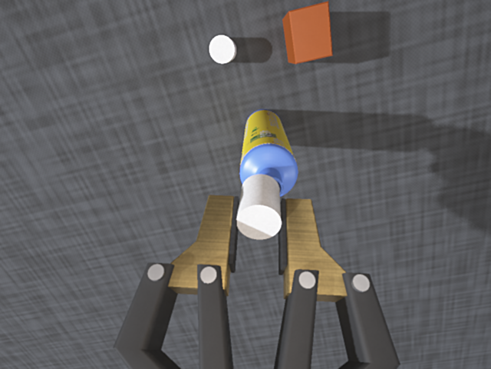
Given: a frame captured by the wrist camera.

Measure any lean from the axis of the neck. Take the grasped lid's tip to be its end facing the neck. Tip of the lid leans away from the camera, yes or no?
No

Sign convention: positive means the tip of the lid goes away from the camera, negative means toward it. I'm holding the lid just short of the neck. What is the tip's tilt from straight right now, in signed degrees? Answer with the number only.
-7

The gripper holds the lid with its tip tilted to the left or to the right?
The tip is tilted to the right.

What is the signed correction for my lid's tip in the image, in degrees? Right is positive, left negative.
-3°
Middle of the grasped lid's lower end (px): (260, 190)
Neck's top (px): (270, 188)
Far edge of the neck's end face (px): (271, 200)
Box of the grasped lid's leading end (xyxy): [241, 173, 279, 205]
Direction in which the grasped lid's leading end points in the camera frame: [0.07, -0.54, 0.84]
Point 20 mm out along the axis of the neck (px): (273, 215)
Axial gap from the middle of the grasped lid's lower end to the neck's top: 1.1 mm
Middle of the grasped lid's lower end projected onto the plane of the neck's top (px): (260, 188)
